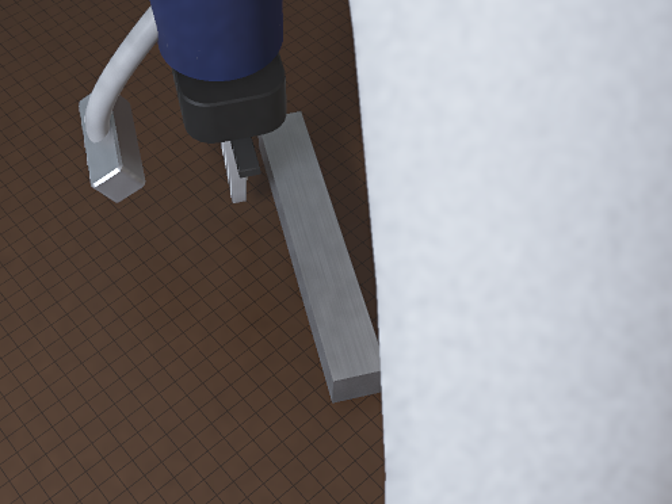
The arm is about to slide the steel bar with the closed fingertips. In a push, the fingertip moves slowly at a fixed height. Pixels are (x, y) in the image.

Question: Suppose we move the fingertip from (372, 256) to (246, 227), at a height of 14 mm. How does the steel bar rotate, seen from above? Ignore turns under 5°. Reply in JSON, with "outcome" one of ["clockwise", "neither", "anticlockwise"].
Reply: {"outcome": "neither"}
